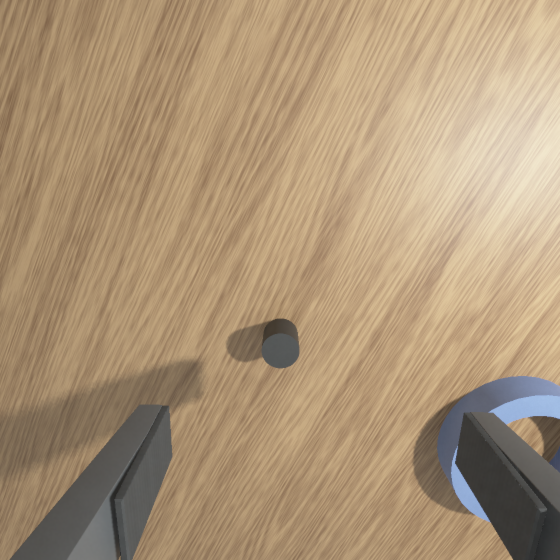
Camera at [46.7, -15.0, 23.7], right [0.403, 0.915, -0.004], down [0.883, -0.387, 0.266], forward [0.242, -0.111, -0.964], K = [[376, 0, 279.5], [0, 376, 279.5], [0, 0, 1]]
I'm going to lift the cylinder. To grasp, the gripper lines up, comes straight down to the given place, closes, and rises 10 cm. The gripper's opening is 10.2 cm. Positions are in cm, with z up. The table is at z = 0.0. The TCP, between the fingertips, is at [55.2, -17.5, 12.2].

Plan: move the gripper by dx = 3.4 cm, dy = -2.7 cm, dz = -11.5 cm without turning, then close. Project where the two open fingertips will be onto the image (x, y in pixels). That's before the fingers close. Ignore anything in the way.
[206, 373] and [357, 377]

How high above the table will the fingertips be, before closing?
0.8 cm

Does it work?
No

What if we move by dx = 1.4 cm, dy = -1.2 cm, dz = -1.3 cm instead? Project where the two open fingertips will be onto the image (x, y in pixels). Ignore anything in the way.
[171, 447] and [425, 452]
